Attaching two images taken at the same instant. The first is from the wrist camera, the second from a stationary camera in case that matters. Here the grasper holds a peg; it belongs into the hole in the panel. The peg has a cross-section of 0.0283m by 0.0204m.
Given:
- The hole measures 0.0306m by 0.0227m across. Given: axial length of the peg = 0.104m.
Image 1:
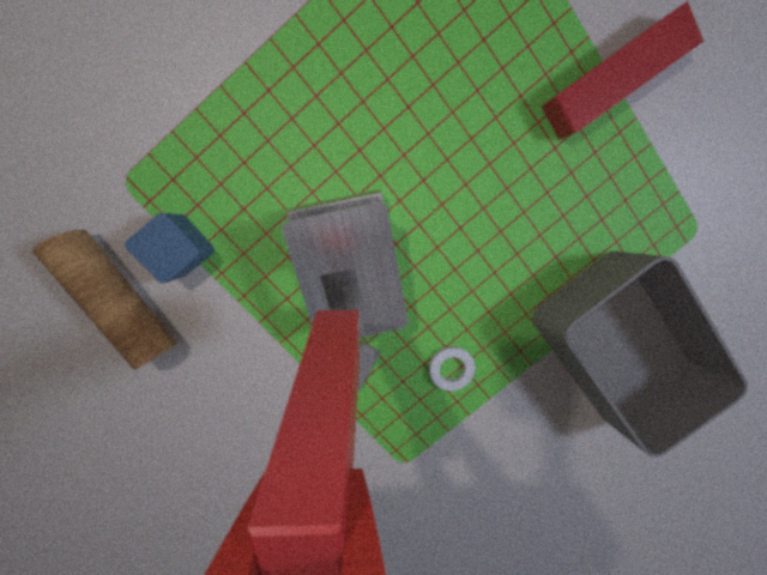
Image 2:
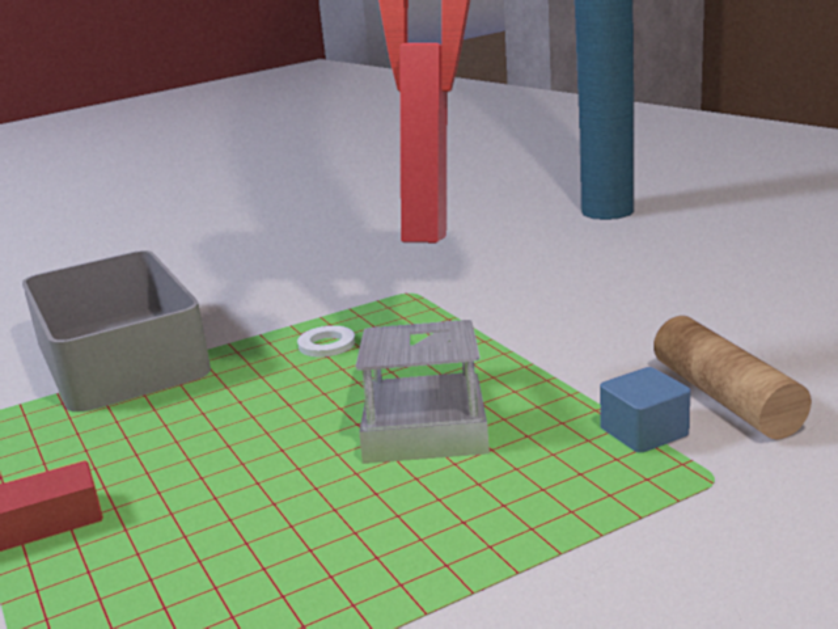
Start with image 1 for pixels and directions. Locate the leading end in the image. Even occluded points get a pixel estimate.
[339, 333]

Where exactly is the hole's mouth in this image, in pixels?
[342, 293]

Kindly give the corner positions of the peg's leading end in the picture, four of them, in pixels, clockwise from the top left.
[319, 311], [356, 310], [357, 354], [323, 354]

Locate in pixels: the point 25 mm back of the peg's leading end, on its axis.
[334, 363]

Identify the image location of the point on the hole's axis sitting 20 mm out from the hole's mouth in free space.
[342, 305]

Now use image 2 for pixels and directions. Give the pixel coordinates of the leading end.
[424, 240]

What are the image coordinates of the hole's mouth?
[429, 337]

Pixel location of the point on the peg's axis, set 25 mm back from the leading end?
[424, 194]

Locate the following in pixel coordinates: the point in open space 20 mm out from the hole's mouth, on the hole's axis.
[426, 302]

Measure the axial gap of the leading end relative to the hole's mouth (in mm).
55.0

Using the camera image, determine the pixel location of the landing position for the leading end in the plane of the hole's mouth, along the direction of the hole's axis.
[432, 337]

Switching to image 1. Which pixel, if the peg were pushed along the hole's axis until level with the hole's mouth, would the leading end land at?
[340, 293]

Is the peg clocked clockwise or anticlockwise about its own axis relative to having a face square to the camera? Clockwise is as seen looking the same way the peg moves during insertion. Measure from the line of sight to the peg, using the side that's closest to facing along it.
anticlockwise

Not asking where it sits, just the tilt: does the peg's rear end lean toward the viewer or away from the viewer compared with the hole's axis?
away

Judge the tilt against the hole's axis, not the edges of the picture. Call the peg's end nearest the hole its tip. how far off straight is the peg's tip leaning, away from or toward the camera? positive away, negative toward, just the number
-3°

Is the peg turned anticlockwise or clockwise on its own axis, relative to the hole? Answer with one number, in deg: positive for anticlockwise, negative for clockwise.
-11

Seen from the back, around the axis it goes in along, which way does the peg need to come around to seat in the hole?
Counterclockwise

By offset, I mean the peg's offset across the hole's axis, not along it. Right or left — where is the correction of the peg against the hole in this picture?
Right

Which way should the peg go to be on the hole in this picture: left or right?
right

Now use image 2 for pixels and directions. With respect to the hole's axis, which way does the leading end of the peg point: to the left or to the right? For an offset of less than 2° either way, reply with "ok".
left

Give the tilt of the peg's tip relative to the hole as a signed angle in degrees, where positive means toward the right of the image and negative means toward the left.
-5°
